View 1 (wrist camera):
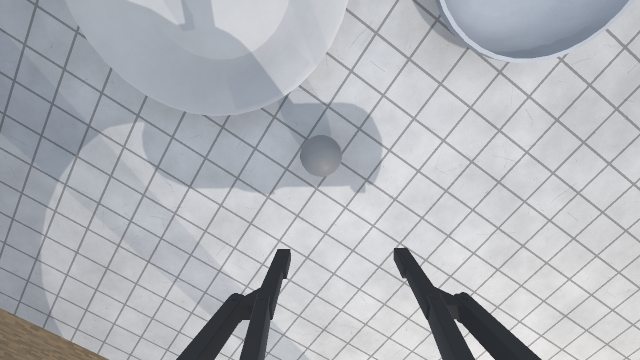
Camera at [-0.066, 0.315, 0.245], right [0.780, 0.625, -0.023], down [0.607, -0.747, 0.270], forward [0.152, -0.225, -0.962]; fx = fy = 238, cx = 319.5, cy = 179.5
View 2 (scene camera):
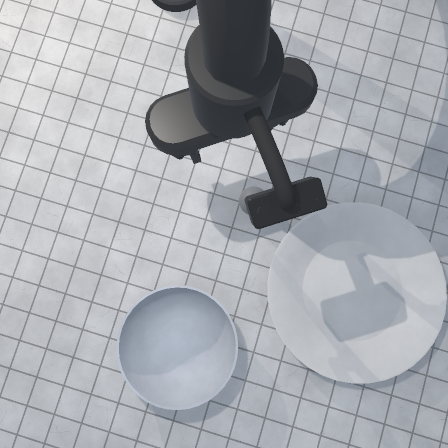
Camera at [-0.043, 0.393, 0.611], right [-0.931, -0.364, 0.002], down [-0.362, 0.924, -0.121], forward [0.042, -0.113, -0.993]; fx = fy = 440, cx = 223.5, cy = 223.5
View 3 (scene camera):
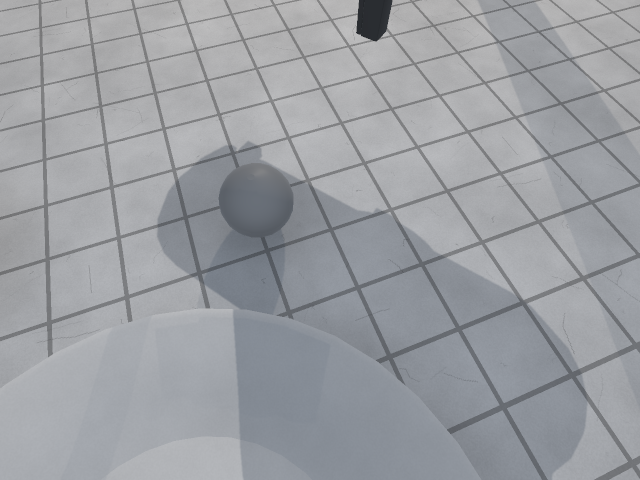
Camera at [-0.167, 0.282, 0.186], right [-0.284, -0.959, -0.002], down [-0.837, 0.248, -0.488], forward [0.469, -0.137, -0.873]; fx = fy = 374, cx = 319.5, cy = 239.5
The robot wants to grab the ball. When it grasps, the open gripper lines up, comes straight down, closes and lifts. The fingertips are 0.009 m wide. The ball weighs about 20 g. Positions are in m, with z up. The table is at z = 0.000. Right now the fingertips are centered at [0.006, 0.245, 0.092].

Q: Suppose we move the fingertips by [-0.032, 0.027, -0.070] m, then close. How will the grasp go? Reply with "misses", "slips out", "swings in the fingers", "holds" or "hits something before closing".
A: holds

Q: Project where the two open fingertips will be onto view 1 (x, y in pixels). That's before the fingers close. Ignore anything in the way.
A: [290, 176] and [368, 174]

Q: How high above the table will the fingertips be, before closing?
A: 0.022 m

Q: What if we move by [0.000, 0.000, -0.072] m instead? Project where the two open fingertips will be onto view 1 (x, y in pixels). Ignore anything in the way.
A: [300, 214] and [373, 213]

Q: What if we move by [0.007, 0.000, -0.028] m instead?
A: [302, 240] and [390, 239]

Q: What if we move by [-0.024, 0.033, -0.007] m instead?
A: [292, 198] and [398, 196]

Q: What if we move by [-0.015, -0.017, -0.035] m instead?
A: [271, 234] and [356, 234]
